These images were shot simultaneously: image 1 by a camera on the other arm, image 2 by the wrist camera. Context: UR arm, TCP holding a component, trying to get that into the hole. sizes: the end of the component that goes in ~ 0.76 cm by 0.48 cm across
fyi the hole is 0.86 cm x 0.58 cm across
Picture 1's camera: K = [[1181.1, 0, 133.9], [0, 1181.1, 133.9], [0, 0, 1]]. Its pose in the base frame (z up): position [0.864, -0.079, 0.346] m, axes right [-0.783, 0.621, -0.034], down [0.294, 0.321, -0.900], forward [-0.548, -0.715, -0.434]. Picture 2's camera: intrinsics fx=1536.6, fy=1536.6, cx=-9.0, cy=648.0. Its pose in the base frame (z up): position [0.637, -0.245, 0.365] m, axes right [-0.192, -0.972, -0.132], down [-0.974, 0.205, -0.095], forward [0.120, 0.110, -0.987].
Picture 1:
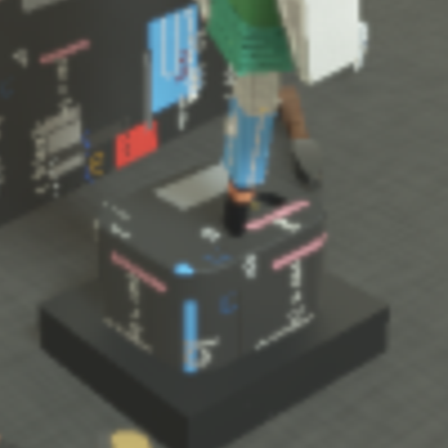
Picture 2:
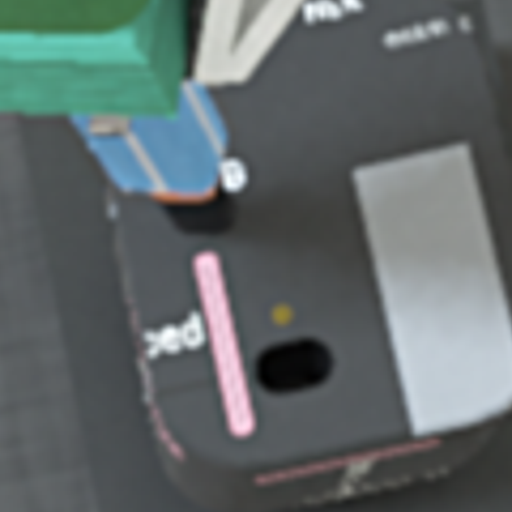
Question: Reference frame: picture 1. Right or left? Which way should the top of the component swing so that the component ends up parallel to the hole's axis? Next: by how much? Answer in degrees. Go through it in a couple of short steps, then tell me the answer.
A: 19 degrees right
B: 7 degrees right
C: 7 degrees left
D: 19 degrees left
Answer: Tip at (233, 227)
50 mm back along its center line: (262, 48)
If it were straight, that would be at (234, 30)
The difference has a component of 28.6 px right
At about 4.64 px/mm, that's 28.6 / 4.64 = 6.2 mm
Its top leans asin(6.2 / 50) = 7° that way, so its tip points left
Final answer: C
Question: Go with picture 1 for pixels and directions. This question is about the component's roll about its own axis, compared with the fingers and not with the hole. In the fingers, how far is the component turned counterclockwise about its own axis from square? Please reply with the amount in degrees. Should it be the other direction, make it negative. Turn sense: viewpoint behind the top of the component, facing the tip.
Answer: -10
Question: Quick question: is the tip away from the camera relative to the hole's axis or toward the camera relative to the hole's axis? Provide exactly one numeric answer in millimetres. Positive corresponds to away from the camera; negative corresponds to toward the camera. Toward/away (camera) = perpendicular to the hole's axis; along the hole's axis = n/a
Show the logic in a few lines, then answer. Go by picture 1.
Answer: Picture 1: tip at (233, 227), hole at (271, 199)
Picture 2: tip at (204, 214), hole at (293, 366)
Let g be the gap along the axis, d the offset away from picture 1's camera, and s the offset to the right in picture 1
s ≈ -9.0 mm
In picture 1 it looks -6.9 mm out along the axis: 0.88 g + 0.48 d + 0.01 s = -6.9
In picture 2 it looks -12.8 mm across the axis (right is positive): 0.94 d - 0.33 s = -12.8
Solving: g = 1.4 mm, d = -16.8 mm
Final answer: -16.8
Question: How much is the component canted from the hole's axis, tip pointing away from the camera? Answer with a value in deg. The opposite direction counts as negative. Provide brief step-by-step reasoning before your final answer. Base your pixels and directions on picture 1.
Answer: If it were straight, the component would be seen about 60° from end-on
It's seen about 51° from end-on
Its top leans 60 - 51 = 9° toward the camera, so its tip points away from the camera
Final answer: 9
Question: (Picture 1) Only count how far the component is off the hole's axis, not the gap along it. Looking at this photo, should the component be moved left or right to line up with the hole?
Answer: It should be moved right.
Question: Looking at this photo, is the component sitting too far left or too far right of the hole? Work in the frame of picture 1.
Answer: It's sitting too far left.
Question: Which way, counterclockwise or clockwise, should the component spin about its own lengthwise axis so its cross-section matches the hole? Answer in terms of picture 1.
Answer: Counterclockwise
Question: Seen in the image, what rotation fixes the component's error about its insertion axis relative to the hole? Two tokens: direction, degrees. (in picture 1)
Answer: anticlockwise 22
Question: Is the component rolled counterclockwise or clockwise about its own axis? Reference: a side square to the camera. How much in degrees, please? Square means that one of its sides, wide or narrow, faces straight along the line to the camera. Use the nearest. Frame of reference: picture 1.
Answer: Unclear from this view: probably between 0 degrees and 65 degrees counterclockwise. A closer look or another angle would help.
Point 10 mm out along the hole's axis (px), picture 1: (271, 163)
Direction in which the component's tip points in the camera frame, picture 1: [-0.07, 0.81, 0.58]
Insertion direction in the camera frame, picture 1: [0.03, 0.90, 0.43]
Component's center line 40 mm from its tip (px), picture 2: (108, 51)
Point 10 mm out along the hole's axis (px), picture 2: (299, 338)
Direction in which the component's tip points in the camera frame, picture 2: [0.33, 0.07, 0.94]
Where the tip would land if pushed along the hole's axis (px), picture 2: (204, 219)
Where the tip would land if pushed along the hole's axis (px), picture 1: (233, 232)
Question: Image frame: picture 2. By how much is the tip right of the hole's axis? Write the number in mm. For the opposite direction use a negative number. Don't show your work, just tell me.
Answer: -11.1
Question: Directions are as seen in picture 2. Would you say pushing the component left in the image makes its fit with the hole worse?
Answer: Yes
